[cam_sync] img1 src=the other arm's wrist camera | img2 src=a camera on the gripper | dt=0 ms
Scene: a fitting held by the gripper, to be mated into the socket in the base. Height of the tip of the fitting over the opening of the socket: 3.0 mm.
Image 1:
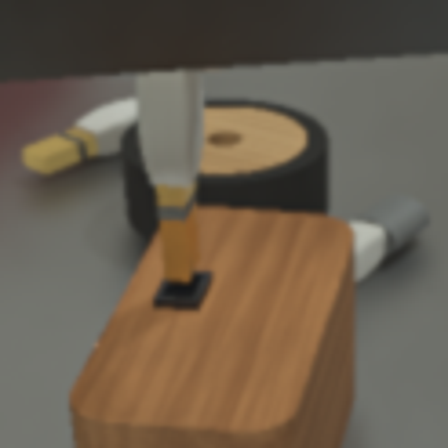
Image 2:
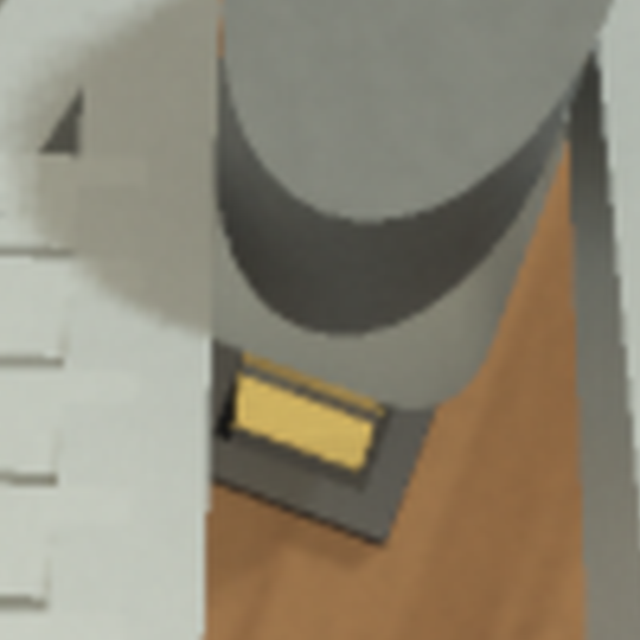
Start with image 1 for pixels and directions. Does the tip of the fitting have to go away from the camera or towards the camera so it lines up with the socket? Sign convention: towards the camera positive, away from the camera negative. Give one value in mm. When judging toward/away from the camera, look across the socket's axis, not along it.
-0.4

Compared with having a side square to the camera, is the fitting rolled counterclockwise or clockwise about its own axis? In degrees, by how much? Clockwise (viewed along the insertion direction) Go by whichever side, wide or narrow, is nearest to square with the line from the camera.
Can't tell exactly from this view: somewhere between 45° clockwise and 8° clockwise. A closer look or another angle would help.

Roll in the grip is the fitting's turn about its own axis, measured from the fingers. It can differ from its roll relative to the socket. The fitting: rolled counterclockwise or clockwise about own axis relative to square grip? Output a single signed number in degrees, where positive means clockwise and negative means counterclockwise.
19

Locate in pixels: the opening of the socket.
[183, 285]

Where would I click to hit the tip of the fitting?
[182, 270]

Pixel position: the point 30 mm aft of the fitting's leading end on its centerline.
[170, 100]

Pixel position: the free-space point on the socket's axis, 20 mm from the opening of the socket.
[175, 176]

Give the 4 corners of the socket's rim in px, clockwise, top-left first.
[173, 272], [204, 274], [192, 298], [161, 296]

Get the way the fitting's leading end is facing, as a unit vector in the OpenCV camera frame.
[0.00, 0.79, 0.62]

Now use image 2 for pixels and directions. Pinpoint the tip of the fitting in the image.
[337, 340]

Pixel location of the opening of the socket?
[333, 341]

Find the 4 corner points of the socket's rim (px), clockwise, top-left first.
[304, 192], [455, 248], [363, 492], [211, 435]

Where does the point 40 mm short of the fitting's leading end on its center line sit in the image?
[398, 78]

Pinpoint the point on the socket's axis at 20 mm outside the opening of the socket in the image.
[359, 233]

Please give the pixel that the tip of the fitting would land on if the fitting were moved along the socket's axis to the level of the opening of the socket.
[334, 354]

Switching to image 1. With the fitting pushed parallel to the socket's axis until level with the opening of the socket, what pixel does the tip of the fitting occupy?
[183, 286]
